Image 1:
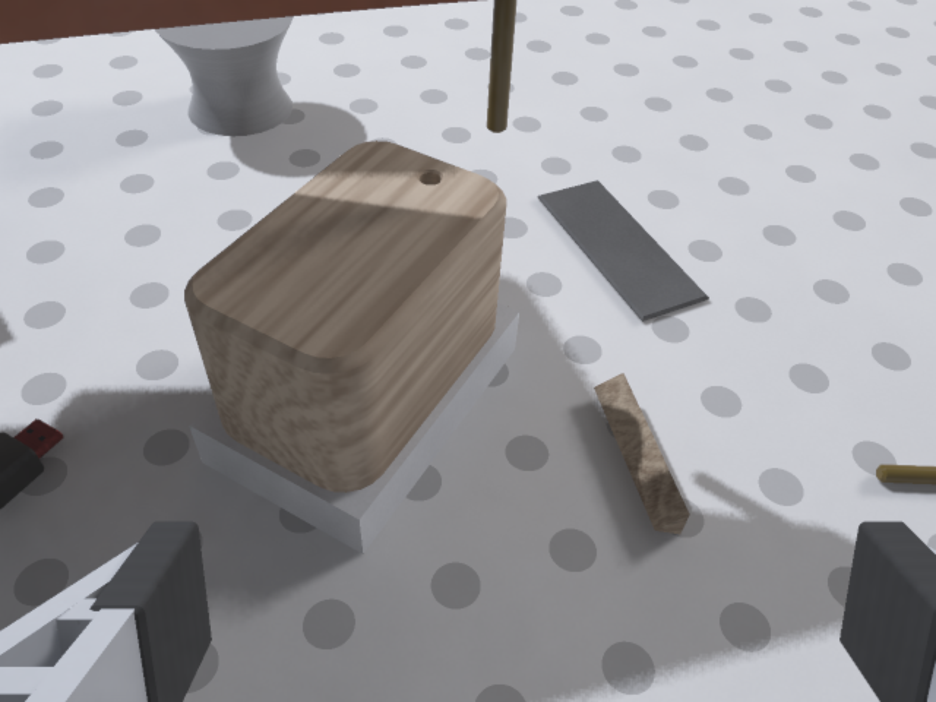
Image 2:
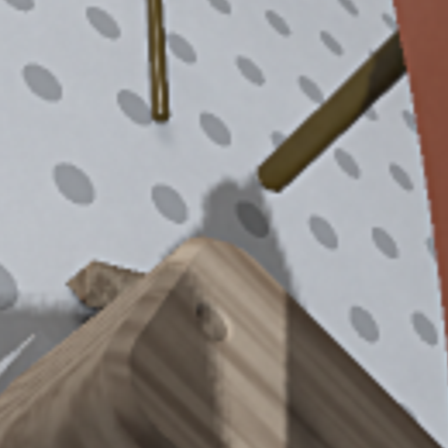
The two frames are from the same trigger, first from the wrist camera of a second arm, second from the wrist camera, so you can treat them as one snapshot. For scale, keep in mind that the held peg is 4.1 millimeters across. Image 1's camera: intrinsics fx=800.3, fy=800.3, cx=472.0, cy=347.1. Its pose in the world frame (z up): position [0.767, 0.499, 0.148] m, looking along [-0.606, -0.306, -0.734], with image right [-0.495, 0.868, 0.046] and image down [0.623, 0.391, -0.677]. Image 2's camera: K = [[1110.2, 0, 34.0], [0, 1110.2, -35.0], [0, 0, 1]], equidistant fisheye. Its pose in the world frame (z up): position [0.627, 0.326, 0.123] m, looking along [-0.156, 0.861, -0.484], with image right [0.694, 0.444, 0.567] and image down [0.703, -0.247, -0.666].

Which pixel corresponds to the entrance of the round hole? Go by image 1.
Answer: (430,177)
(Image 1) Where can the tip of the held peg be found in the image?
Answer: (496,129)
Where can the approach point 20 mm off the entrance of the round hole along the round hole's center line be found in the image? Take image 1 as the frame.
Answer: (431,87)
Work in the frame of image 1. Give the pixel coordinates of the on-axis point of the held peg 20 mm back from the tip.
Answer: (503,28)
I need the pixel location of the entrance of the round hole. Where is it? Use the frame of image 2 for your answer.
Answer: (214,321)
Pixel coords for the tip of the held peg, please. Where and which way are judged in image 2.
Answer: (266,181)
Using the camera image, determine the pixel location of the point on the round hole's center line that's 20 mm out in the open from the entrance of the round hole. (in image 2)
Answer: (341,223)
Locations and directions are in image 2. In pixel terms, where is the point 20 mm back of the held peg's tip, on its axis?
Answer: (383,69)
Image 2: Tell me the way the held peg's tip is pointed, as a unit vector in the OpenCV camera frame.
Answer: [-0.52, 0.69, 0.50]
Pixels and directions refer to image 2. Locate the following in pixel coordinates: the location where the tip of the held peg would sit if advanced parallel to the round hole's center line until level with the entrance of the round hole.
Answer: (203,235)
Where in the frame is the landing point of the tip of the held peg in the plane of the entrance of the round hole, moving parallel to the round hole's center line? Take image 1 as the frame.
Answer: (492,177)
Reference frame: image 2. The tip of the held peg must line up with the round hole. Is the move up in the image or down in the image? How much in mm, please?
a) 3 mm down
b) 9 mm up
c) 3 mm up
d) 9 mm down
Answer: d
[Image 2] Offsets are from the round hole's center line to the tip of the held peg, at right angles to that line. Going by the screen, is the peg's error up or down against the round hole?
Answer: The error is up on the screen.
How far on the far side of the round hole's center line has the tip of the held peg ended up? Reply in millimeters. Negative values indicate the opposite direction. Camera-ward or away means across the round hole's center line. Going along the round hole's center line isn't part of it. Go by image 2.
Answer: 9
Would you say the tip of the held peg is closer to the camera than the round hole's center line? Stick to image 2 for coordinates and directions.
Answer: No
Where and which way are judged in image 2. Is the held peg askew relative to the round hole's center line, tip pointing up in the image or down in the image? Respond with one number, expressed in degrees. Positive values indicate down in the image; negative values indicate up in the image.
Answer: 2
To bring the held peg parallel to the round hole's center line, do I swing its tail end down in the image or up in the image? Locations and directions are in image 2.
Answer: Down
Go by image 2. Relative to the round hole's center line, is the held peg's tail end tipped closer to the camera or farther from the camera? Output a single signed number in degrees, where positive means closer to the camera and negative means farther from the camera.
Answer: 2
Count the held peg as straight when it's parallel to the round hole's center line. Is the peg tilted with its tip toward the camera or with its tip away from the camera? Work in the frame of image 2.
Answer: It's tilted 2° with its tip away from the camera.
